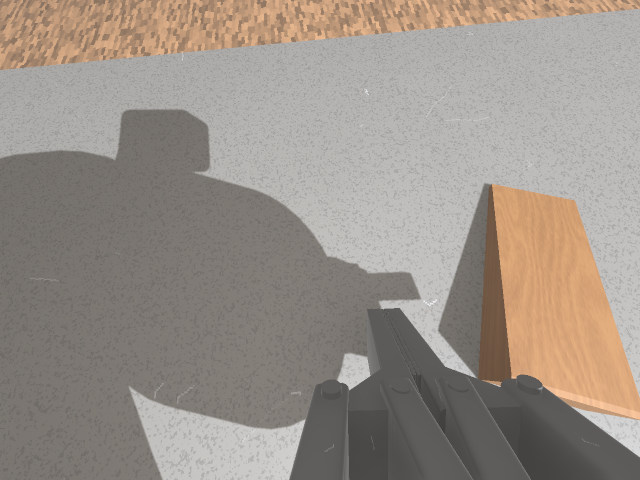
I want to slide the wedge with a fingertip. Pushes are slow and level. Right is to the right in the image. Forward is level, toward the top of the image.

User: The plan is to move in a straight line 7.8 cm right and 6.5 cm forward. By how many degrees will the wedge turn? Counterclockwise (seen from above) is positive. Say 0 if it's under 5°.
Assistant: -22

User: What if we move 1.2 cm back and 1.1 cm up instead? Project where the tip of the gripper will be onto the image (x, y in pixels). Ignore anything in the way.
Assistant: (392, 368)

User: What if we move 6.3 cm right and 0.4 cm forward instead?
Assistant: (545, 322)
